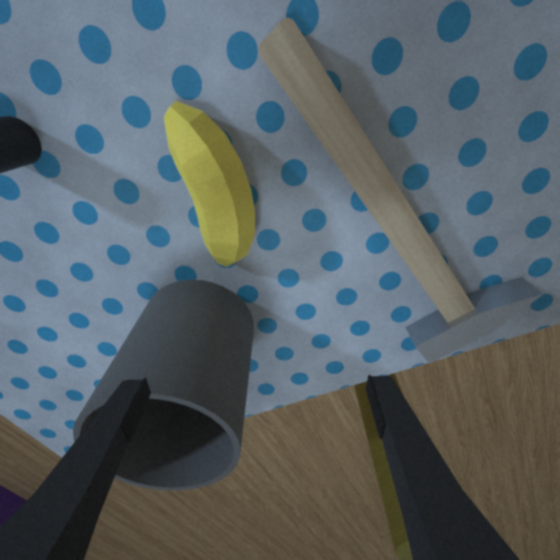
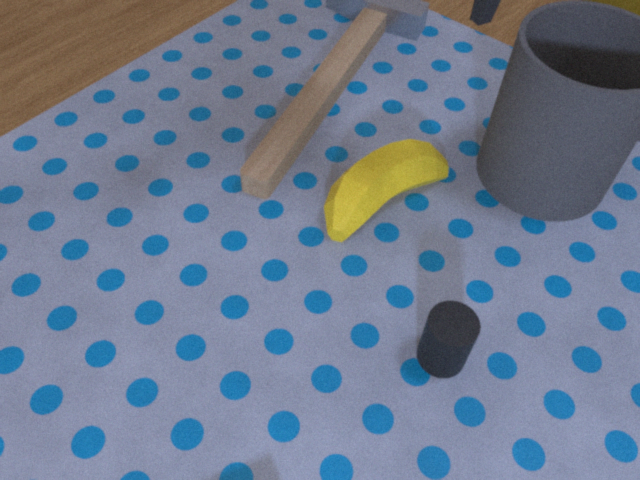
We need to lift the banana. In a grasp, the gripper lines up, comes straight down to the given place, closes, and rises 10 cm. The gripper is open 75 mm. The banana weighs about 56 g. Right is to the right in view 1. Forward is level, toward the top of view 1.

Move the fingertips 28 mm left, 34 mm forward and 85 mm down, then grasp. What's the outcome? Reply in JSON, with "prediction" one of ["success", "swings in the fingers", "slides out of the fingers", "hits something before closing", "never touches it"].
{"prediction": "never touches it"}

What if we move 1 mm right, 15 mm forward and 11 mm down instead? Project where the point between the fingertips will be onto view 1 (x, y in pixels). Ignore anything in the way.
[260, 328]

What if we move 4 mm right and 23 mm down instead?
[271, 338]
